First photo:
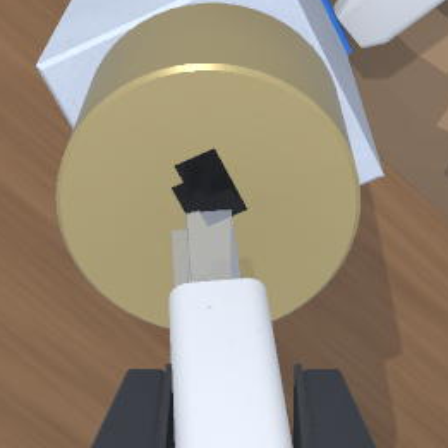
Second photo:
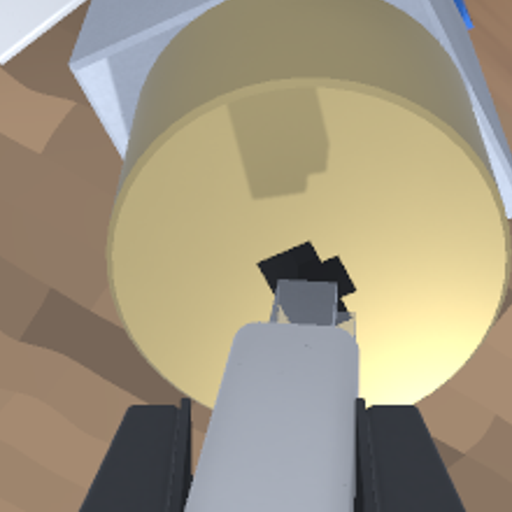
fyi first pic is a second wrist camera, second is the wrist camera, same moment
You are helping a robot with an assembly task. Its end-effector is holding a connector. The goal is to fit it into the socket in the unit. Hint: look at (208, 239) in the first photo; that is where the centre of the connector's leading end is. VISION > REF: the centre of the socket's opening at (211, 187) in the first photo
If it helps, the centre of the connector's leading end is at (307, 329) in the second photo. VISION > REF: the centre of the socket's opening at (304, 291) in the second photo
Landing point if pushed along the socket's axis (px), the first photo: (210, 201)
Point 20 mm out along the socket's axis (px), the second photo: (308, 411)
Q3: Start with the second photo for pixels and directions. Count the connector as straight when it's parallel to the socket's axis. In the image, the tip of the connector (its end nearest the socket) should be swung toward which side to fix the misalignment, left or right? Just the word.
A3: left
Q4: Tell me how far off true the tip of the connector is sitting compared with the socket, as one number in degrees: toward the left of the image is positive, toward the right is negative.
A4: -6°
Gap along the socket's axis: 10.3 mm
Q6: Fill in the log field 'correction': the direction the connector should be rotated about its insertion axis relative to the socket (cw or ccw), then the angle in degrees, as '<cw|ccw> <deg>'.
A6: ccw 26
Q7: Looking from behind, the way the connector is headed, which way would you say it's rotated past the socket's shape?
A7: Clockwise.
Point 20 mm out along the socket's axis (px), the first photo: (207, 264)
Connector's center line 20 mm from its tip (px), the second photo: (290, 430)
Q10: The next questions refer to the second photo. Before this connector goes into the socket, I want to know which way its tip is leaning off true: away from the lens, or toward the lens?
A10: Away from the lens
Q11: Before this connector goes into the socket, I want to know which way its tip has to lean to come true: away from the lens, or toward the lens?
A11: Toward the lens
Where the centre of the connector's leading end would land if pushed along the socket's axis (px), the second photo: (305, 273)
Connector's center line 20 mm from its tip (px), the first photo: (220, 354)
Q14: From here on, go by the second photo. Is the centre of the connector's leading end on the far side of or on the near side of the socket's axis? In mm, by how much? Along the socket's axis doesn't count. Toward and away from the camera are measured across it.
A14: Near side, 2.5 mm
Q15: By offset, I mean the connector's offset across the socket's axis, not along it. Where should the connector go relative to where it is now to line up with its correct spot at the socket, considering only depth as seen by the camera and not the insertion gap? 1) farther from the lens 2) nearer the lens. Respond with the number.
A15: 1
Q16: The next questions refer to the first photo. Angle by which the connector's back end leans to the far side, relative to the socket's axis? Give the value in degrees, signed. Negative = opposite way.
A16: 11
